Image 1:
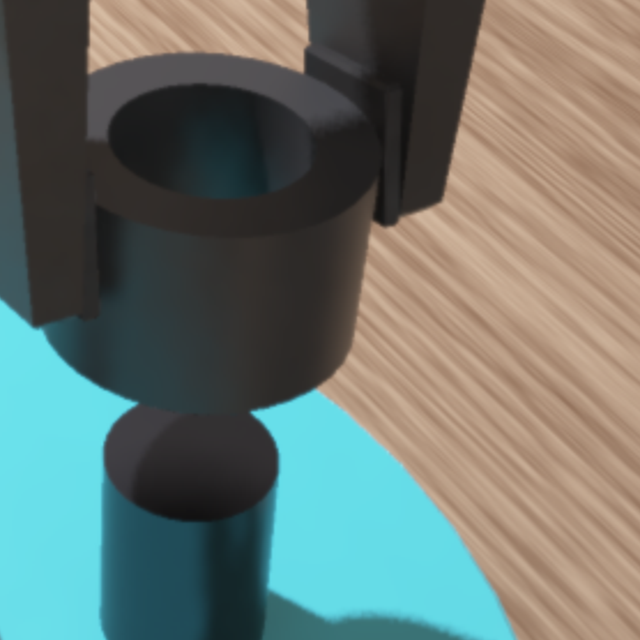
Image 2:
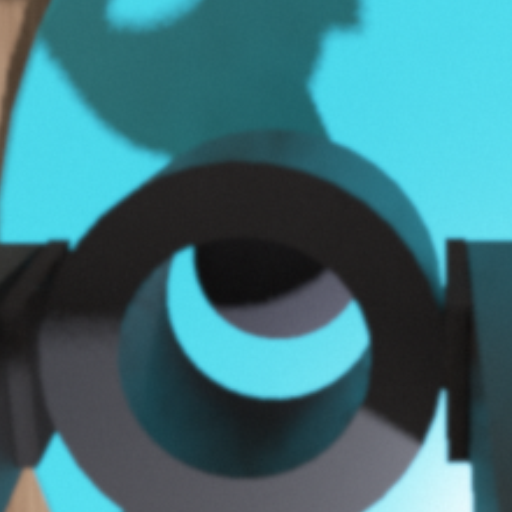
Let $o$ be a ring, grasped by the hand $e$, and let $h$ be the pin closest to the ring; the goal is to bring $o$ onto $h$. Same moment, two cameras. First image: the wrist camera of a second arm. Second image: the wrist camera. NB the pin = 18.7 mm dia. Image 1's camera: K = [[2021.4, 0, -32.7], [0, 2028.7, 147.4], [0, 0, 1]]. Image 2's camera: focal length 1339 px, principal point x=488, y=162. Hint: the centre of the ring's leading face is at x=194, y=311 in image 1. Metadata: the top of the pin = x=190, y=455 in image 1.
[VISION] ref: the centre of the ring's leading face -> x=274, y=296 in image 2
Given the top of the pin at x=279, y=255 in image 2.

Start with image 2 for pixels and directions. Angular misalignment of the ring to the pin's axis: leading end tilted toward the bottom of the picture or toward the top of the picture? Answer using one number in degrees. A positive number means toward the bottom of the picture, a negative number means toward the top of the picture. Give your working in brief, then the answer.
Leading end at x=274, y=296
20 mm back along its center line: x=245, y=357
If it were straight, that would be at x=262, y=346
The difference has a component of 10.7 px toward the bottom of the picture
At about 12.44 px/mm, that's 10.7 / 12.44 = 0.9 mm
Its back end leans asin(0.9 / 20) = 3° that way, so its leading end points toward the top of the picture
Answer: -3
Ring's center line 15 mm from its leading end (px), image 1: x=206, y=187
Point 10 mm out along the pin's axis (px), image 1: x=194, y=387
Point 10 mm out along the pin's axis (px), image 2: x=275, y=272
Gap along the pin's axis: 20.2 mm
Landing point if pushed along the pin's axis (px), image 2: x=282, y=259
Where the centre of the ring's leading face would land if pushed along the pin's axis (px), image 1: x=186, y=454
